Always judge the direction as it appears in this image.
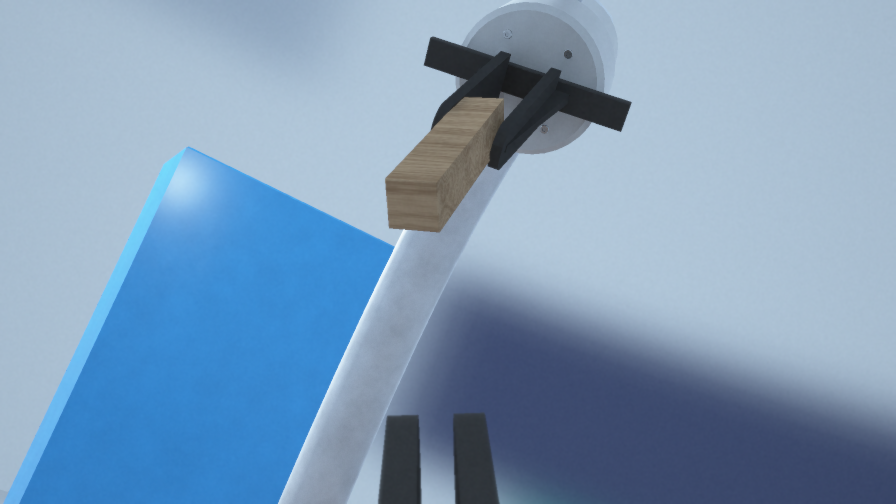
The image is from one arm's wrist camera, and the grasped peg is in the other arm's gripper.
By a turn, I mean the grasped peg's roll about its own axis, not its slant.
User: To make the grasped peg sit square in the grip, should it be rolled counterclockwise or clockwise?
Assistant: clockwise
